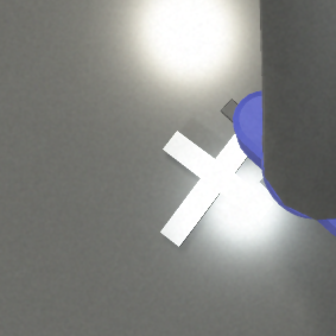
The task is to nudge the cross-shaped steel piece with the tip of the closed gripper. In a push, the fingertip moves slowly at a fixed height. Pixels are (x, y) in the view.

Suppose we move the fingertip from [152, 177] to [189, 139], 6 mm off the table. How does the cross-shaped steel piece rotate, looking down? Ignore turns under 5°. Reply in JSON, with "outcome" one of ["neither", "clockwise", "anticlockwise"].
{"outcome": "clockwise"}
